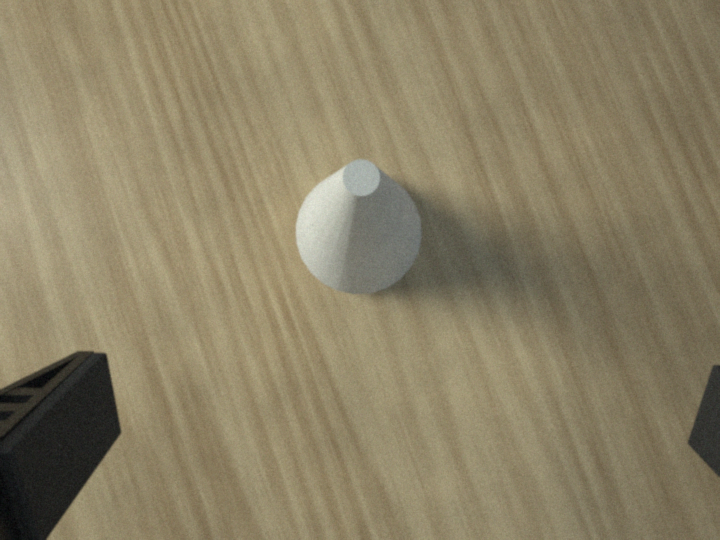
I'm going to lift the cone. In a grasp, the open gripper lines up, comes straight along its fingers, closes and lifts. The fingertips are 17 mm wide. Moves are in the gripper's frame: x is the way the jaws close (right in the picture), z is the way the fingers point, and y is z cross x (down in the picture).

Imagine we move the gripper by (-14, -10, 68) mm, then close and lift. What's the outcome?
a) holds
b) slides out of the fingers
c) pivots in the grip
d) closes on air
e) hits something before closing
b

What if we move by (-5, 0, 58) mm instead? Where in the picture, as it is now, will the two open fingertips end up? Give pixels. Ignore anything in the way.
(194, 276) and (551, 284)

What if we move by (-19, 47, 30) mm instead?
(126, 472) and (511, 479)
